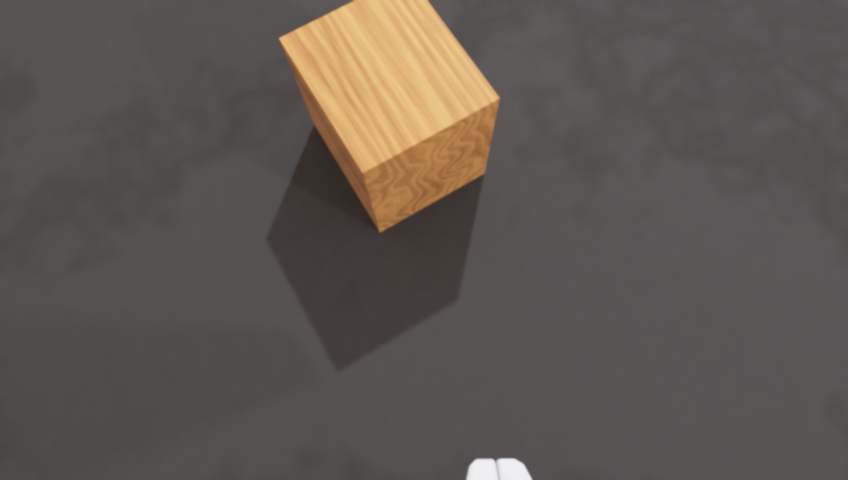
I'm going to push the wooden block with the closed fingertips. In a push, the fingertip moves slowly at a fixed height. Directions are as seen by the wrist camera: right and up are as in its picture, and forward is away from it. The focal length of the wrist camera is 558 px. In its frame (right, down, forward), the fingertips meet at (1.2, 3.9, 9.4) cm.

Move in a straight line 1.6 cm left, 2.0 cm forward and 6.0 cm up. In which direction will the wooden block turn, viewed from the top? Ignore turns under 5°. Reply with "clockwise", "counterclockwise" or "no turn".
no turn
